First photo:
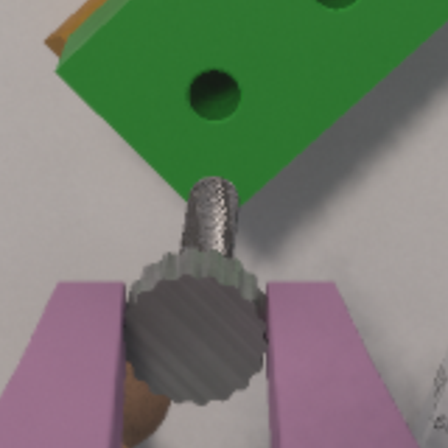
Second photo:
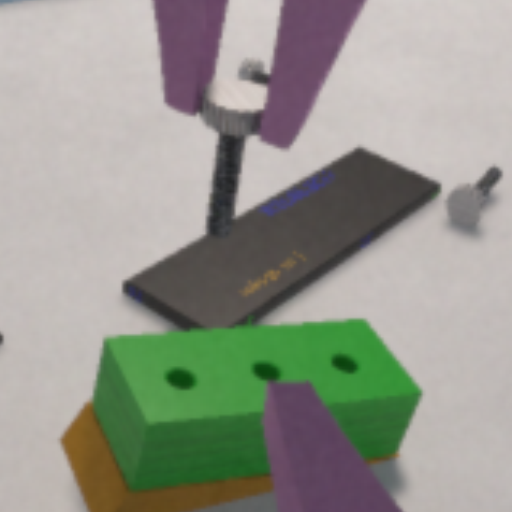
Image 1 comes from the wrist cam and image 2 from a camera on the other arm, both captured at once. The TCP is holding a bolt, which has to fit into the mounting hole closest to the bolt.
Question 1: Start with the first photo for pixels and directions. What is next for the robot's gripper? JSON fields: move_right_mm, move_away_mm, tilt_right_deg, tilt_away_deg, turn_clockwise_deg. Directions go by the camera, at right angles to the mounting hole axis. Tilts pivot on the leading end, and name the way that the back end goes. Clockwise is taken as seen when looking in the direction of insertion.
{"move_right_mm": -0.1, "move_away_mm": -0.8, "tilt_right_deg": 3, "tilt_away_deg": -6, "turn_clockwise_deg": 0}
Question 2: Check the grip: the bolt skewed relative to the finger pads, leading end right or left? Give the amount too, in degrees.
4.0 deg right
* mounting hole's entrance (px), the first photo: [214, 96]
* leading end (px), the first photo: [214, 198]
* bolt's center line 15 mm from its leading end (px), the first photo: [204, 269]
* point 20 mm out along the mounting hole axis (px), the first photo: [213, 146]
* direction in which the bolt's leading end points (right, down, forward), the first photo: [0.07, -0.35, 0.94]
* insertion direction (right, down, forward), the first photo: [0.01, -0.25, 0.97]
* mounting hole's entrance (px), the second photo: [181, 378]
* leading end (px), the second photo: [218, 231]
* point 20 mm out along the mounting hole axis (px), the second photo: [202, 296]
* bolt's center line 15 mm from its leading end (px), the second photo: [228, 159]
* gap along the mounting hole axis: 34.8 mm
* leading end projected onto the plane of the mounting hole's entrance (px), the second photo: [180, 380]
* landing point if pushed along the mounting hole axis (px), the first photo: [215, 102]
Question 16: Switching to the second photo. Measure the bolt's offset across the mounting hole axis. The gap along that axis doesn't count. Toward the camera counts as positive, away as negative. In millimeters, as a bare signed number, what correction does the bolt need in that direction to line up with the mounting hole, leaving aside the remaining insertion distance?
-0.8
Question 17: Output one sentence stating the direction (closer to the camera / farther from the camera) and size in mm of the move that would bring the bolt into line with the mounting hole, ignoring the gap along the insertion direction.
Move it 0.8 mm farther from the camera.
